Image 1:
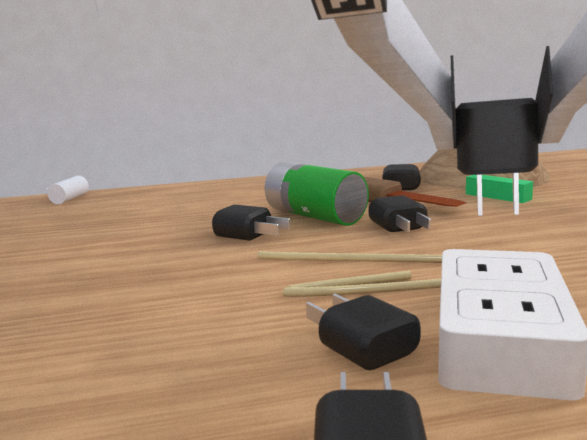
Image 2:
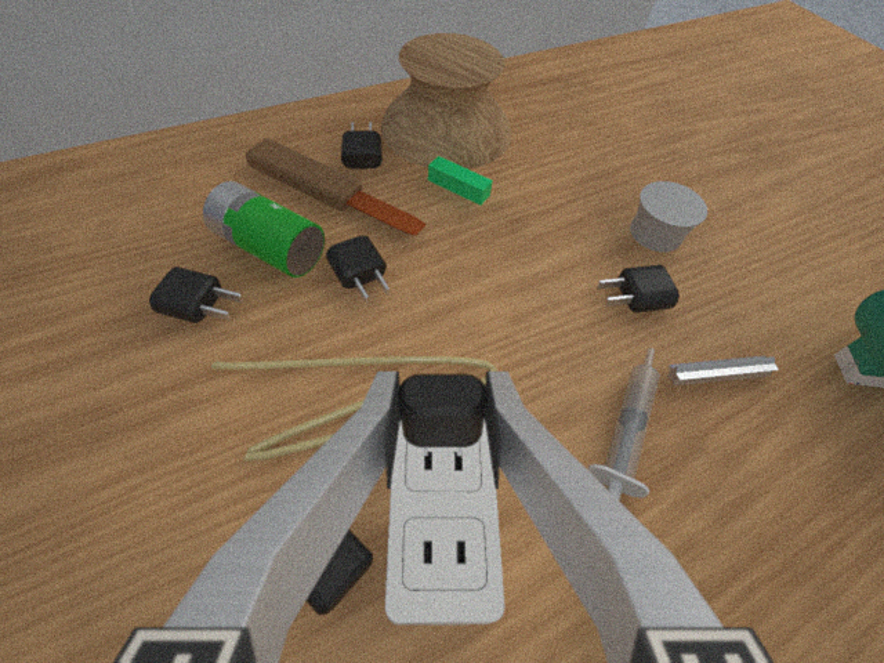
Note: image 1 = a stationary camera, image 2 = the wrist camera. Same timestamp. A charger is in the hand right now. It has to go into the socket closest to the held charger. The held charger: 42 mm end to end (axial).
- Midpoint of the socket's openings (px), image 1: (499, 268)
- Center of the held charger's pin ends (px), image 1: (497, 214)
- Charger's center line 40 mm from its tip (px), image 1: (495, 105)
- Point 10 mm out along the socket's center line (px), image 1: (500, 243)
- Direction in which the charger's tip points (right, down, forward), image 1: [0.08, 0.98, 0.18]
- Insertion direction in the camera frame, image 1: [0.04, 0.96, 0.27]
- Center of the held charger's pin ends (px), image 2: (442, 448)
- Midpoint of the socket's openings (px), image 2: (443, 460)
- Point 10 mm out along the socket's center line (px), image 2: (444, 452)
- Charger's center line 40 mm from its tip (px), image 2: (442, 393)
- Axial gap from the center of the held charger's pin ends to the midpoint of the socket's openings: 22.4 mm
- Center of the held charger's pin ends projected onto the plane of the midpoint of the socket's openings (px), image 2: (439, 467)
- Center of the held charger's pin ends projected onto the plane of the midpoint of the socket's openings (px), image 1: (495, 270)
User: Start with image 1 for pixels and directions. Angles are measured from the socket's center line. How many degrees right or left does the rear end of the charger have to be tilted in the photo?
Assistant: 4° right.
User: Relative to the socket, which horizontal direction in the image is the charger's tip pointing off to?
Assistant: Right
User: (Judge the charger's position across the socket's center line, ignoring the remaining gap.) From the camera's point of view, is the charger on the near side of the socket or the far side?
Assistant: The near side.
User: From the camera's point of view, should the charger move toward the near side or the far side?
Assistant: Toward the far side.
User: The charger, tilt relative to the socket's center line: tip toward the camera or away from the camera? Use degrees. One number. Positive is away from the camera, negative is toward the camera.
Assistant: -4
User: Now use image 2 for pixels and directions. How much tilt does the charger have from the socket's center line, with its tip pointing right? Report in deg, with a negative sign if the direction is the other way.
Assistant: 4
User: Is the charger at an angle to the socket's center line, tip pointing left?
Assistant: No
